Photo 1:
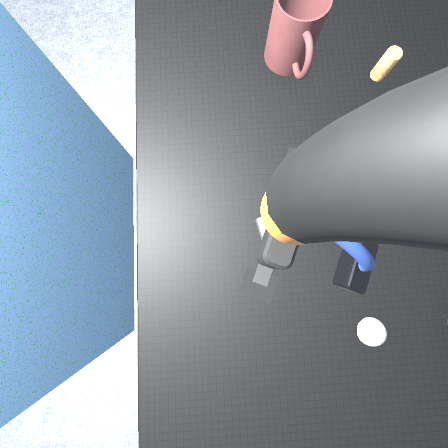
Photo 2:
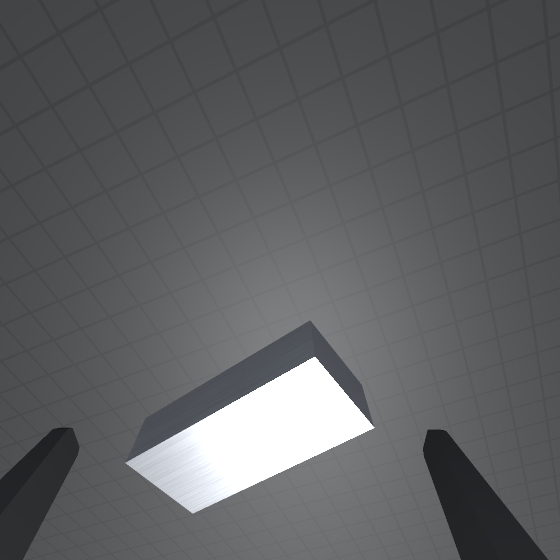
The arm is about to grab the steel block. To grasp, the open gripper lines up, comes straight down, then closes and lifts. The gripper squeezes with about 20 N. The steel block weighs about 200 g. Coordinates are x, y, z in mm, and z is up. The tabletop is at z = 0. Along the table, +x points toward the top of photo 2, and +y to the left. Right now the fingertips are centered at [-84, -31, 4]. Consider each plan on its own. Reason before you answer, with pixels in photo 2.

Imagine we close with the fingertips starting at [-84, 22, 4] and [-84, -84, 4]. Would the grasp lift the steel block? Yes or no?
Open fingertips: [76, 437] and [425, 439]
Their height above the table: 4 mm
Way in: clear.
The fingers overlap it by 12 mm from their tips.
Width at the pads: 45 mm
Once gripped, the pads press on it about 15° from head-on.
Weight: about 200 g
Center of mass: [248, 422], 15 mm horizontally from the middle of where it's gripped
The pads can hold that.
Answer: Yes

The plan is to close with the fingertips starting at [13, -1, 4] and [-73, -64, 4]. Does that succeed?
Open fingertips: [64, 69] and [361, 412]
Their height above the table: 4 mm
Way in: clear.
The fingers overlap it by 11 mm from their tips.
They meet a corner or a slope.
That's too steep for friction to hold.
Answer: No

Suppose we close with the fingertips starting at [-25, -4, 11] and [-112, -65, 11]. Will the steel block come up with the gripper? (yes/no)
Open fingertips: [109, 272] and [357, 523]
Their height above the table: 11 mm
Way in: clear.
The fingers overlap it by 4 mm from their tips.
Width at the pads: 26 mm
Once gripped, the pads press on it head-on.
Weight: about 200 g
Center of mass: [248, 422], 5 mm horizontally from the middle of where it's gripped
The pads can hold that.
Answer: yes

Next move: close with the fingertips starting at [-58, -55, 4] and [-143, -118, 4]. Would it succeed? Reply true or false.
Open fingertips: [334, 371] and [487, 552]
Their height above the table: 4 mm
Way in: a finger hits the steel block at [318, 400].
Answer: false

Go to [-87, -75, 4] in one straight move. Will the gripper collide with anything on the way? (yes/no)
Path of the gripper's tip: [249, 438] to [391, 447]
Height above the table: 4 mm to 4 mm
After 22 mm, a finger hits the steel block at [127, 462].
Answer: yes

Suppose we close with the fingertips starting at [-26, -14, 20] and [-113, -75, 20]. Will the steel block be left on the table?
Open fingertips: [142, 292] and [396, 553]
Their height above the table: 20 mm
Way in: clear.
Between the pads: nothing. They close 5 mm short of it.
Answer: Yes.

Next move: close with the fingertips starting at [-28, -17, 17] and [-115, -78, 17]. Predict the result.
Open fingertips: [163, 299] and [402, 550]
Their height above the table: 17 mm
Way in: clear.
Between the pads: nothing. They close 2 mm short of it.
Answer: The fingers miss it, and close on air.
